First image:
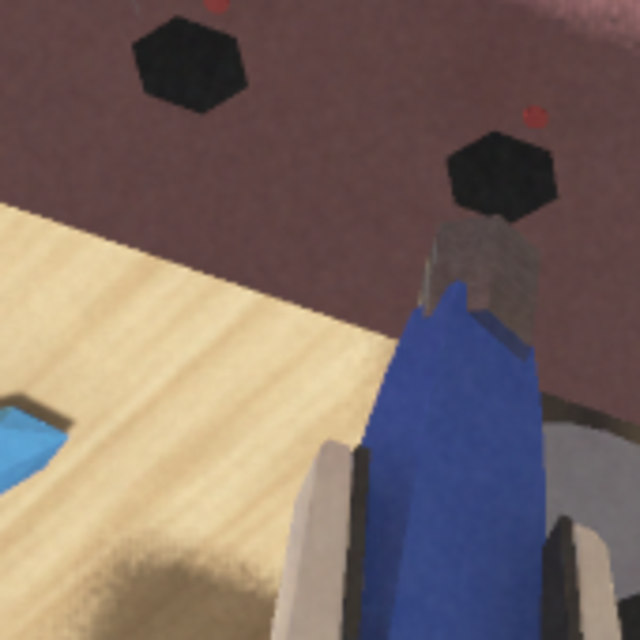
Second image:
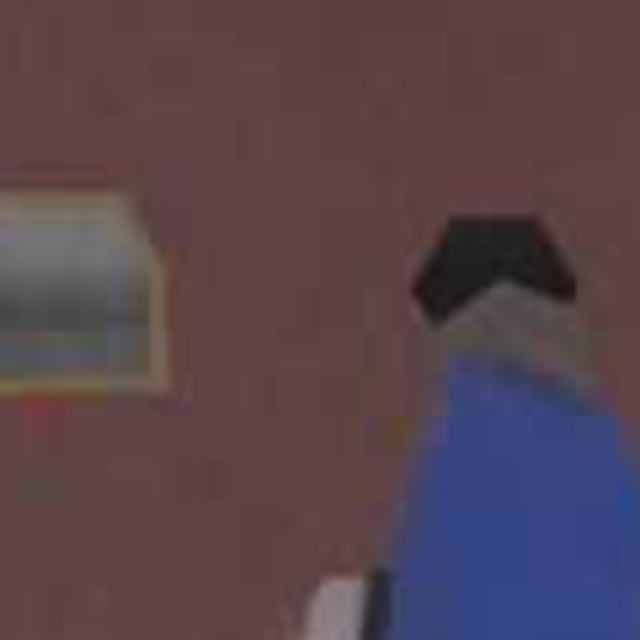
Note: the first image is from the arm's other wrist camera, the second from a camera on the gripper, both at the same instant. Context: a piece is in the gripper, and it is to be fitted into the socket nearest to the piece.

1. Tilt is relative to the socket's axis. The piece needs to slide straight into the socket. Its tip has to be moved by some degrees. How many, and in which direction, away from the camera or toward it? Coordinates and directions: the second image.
2 degrees, away from the camera.
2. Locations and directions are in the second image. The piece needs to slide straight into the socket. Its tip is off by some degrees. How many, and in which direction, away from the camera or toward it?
2 degrees, toward the camera.
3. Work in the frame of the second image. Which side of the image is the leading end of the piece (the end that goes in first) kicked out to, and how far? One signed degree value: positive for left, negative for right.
2°
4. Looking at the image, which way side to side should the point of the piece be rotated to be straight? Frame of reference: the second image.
Right
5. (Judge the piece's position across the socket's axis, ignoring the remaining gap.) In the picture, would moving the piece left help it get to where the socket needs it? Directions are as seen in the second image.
Yes
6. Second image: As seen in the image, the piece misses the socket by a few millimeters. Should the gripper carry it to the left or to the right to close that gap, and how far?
To the left, 1.1 mm
